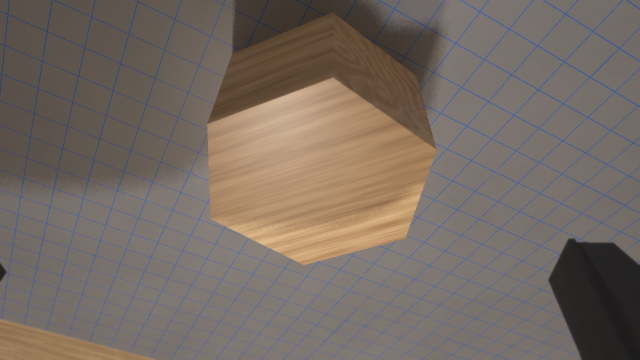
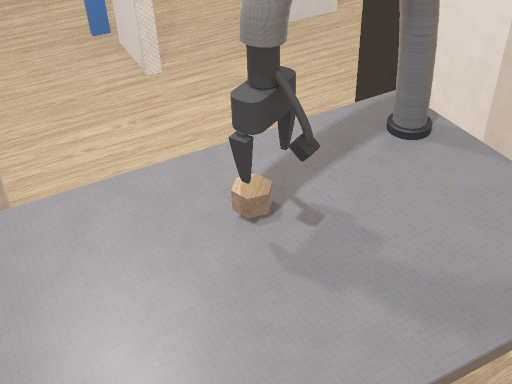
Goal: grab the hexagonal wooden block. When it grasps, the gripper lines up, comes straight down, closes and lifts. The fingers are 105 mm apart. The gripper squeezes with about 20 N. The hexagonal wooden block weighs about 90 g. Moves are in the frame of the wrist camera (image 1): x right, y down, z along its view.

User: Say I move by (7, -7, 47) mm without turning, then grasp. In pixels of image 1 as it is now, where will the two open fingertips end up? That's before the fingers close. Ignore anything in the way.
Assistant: (132, 201) and (501, 205)

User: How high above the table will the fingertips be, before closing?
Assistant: 51 mm

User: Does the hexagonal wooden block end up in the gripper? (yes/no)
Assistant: no
